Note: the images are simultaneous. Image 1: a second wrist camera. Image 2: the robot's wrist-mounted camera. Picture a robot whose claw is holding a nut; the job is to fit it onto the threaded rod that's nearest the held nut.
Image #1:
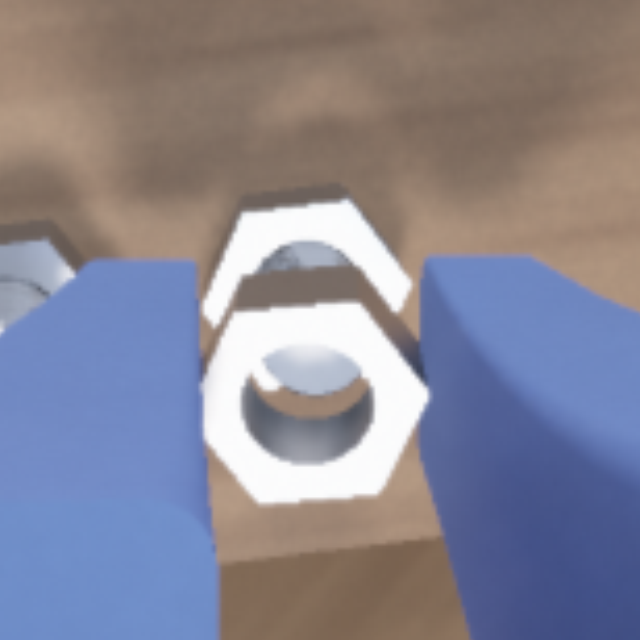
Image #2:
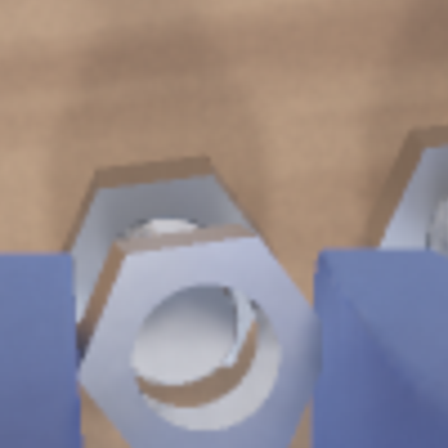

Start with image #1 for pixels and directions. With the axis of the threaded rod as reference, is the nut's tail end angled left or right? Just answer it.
left
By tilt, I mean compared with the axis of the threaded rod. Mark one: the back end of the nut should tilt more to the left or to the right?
right
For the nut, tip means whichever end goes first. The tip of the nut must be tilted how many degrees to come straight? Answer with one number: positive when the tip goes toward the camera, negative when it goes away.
-5.8°
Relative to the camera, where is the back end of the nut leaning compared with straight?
Away from the camera
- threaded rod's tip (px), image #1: [316, 341]
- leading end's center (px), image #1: [310, 359]
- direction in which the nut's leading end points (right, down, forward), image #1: [0.06, -0.41, 0.91]
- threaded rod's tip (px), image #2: [175, 325]
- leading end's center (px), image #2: [188, 338]
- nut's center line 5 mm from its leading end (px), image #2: [201, 352]
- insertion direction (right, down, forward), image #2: [-0.03, -0.30, 0.95]
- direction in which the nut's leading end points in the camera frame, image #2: [-0.12, -0.18, 0.98]
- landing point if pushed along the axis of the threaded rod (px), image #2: [185, 322]
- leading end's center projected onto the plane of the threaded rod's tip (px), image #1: [307, 344]
